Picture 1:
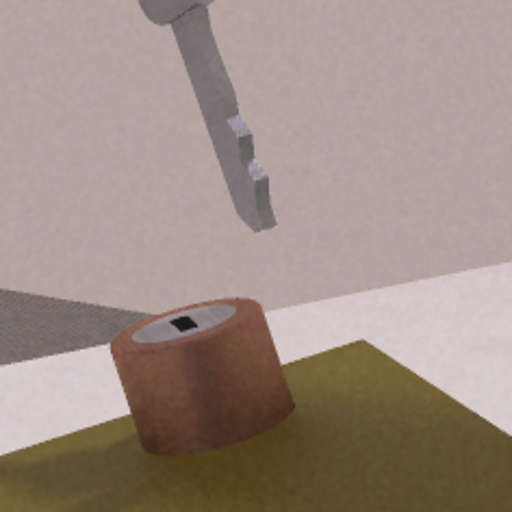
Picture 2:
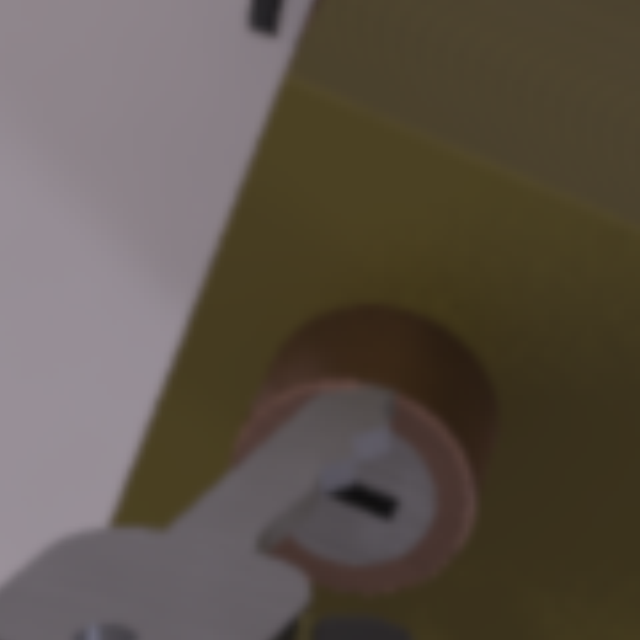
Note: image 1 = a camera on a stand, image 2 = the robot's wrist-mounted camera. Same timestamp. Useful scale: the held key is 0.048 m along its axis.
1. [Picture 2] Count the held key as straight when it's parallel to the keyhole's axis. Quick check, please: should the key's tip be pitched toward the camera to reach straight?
Yes
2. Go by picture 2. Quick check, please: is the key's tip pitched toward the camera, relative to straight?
No
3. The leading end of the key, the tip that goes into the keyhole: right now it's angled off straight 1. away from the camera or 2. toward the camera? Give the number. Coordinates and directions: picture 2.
1
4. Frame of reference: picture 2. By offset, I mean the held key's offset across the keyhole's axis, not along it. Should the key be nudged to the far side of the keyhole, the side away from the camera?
Yes
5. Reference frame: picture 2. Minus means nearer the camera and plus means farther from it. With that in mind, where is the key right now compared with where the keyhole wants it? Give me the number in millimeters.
-13.8 mm
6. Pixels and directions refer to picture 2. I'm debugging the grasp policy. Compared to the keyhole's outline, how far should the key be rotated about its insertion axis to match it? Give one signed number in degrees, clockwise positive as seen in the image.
20°
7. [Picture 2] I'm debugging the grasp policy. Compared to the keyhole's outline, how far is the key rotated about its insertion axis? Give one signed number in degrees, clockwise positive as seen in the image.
-20°
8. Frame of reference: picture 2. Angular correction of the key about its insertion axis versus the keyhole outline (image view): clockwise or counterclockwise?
clockwise
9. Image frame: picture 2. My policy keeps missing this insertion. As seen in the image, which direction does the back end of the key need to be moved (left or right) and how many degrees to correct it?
Right, 14 degrees
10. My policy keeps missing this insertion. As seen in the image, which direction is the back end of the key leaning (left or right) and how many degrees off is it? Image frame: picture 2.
Left, 14 degrees
